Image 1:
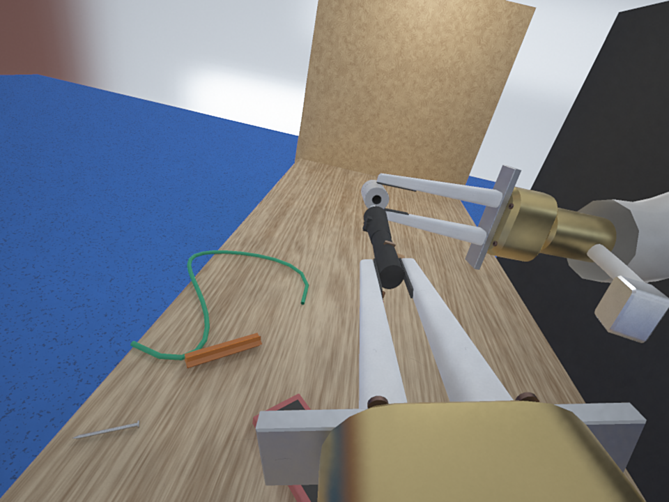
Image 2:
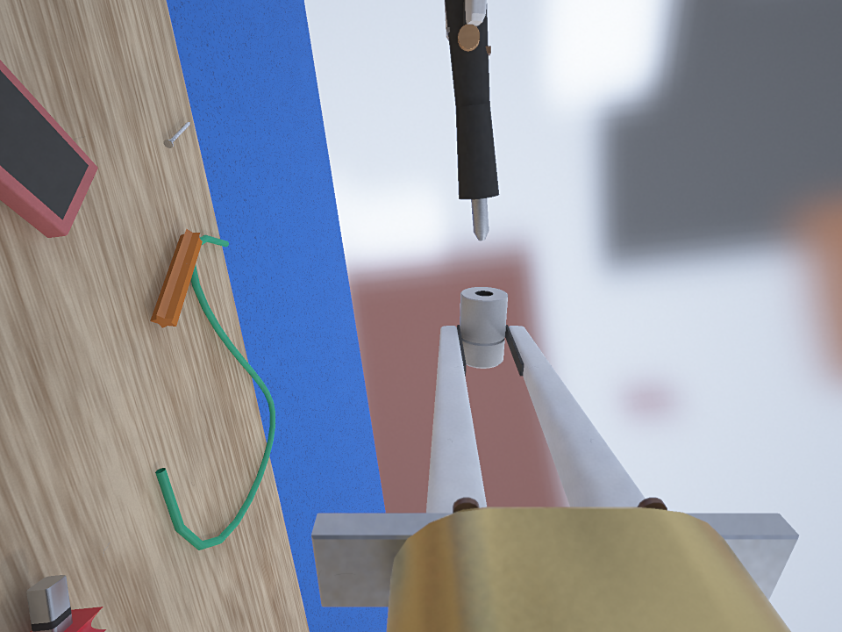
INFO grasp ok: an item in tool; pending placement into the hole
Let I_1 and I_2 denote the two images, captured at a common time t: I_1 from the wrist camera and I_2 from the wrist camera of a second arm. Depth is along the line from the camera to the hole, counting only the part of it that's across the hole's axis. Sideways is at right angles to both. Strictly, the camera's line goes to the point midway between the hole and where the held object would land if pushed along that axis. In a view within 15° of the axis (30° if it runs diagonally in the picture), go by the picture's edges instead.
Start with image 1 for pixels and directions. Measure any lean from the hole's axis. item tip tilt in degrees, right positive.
3
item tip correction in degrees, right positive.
-3
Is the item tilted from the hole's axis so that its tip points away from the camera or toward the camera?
toward
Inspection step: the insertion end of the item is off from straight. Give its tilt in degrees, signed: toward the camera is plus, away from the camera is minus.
6°
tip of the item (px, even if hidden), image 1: (372, 207)
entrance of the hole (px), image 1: (376, 199)
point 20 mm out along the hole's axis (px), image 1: (380, 206)
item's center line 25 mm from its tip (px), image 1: (376, 221)
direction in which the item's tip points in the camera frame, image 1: [-0.02, -0.49, 0.87]
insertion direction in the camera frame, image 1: [-0.02, -0.38, 0.92]
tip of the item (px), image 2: (481, 239)
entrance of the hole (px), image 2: (484, 293)
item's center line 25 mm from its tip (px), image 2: (477, 177)
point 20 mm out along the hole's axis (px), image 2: (486, 246)
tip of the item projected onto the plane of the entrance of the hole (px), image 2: (479, 289)
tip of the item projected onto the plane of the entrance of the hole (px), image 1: (369, 199)
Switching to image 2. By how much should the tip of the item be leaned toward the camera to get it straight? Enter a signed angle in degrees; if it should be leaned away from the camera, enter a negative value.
2°
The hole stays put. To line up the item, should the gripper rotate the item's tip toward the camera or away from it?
Rotate the tip 2° toward the camera.
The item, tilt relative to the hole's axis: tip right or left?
right
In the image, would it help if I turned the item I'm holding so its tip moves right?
No
